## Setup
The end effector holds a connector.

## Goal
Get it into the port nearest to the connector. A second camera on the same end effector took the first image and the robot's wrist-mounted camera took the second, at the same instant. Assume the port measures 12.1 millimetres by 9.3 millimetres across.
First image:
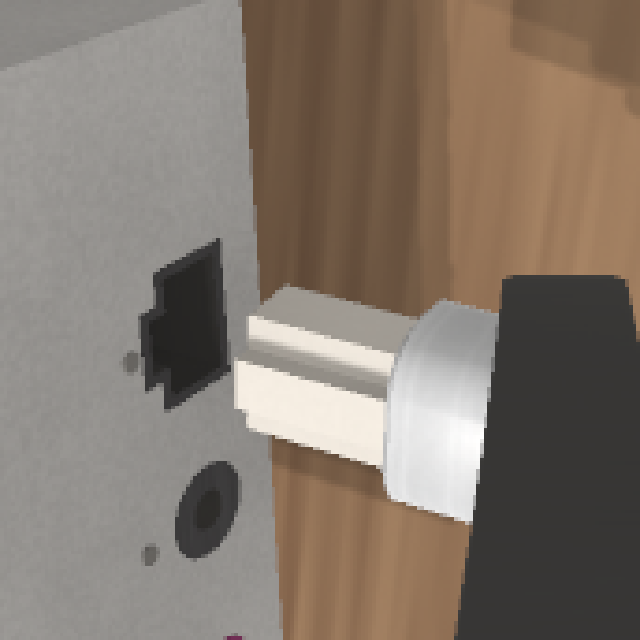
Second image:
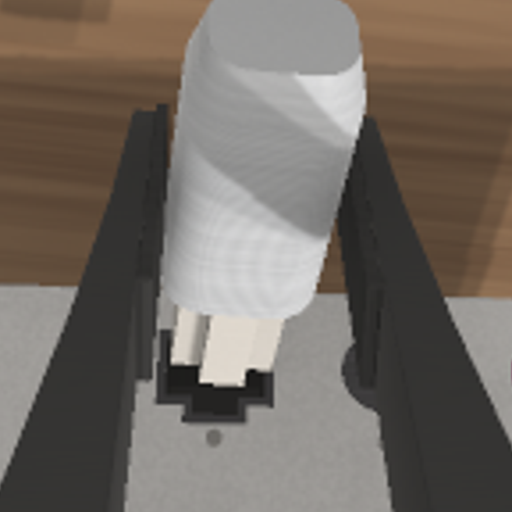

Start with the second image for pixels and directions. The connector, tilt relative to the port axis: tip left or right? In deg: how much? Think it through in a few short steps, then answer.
Tip at (221, 342)
50 mm back along its center line: (282, 36)
If it were straight, that would be at (231, 101)
The difference has a component of 50.5 px right
At about 11.21 px/mm, that's 50.5 / 11.21 = 4.5 mm
Its tail end leans asin(4.5 / 50) = 5° that way, so its tip points left
Final answer: Left, 5 deg

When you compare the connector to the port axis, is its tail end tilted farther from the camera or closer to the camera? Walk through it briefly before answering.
If it were straight, the connector would be seen about 24° from end-on
It's seen about 33° from end-on
Its tail end leans 33 - 24 = 9° farther from the camera, so its tip points closer to the camera
Final answer: Farther

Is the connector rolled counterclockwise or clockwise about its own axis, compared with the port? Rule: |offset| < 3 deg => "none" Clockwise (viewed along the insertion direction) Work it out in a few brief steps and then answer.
Across its tip, its midline runs from (171, 338) to (270, 346)
Matched to the port, that would run from (171, 338) to (270, 346)
So it's rolled about 0°
Final answer: none

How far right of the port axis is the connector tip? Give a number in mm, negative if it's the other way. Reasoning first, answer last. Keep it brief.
Tip at (221, 342), port at (215, 367)
Gap along the axis ≈ 9.0 mm
Pushed straight in, it lands at (219, 373)
Its miss has a component of 4.4 px right
Scale that way ≈ 8.16 px/mm
Offset = 4.4 / 8.16 = 0.5 mm
Final answer: 0.5
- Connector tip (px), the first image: (264, 355)
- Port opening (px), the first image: (192, 324)
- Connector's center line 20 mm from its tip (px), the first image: (467, 412)
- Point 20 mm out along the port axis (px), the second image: (218, 294)
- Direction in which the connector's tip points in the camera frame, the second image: [-0.11, 0.75, 0.65]
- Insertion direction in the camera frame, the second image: [-0.01, 0.65, 0.76]
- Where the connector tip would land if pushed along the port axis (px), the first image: (187, 332)

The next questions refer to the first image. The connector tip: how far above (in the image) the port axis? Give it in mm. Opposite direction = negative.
-0.8
